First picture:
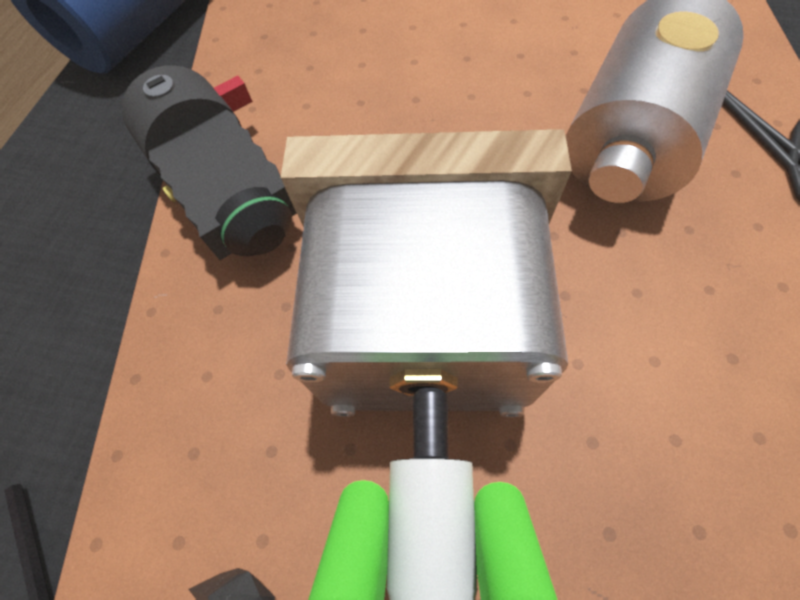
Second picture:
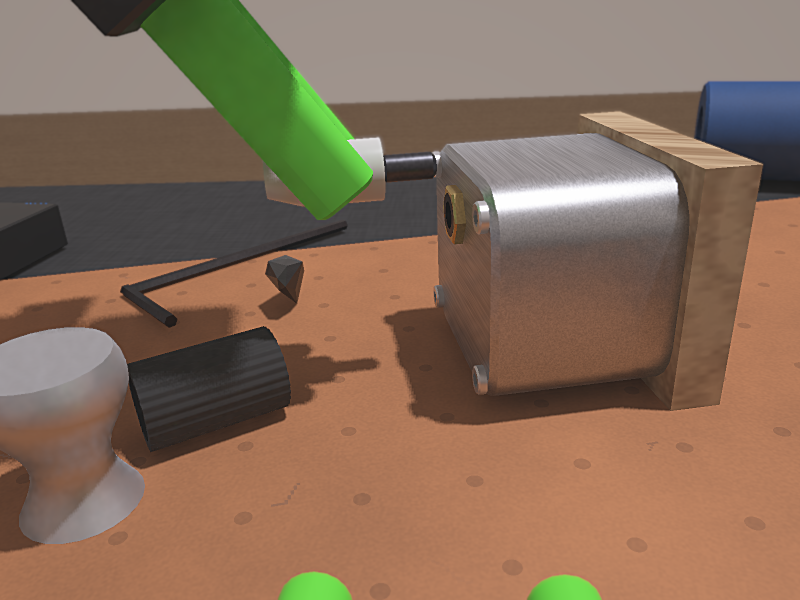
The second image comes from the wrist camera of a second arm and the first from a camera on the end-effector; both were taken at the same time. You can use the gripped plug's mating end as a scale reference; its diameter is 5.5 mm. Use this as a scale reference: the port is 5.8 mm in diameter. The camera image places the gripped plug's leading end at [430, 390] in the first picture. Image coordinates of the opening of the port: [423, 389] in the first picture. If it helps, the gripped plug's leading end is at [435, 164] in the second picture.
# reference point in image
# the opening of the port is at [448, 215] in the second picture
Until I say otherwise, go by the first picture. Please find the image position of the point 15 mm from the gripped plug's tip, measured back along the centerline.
[431, 492]
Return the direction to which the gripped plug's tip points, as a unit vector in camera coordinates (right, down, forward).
[0.01, -0.91, 0.42]
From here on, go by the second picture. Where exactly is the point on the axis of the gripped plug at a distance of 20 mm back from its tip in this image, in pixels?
[336, 172]
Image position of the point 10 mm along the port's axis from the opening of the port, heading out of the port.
[401, 219]
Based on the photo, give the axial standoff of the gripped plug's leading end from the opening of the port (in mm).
3
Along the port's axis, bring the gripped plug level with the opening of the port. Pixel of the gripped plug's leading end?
[449, 163]
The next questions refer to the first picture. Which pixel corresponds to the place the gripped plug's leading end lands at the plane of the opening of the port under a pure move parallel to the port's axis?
[430, 372]
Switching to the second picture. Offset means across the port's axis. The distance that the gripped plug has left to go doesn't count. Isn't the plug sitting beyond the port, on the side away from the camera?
No
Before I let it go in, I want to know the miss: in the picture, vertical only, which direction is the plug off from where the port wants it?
Up
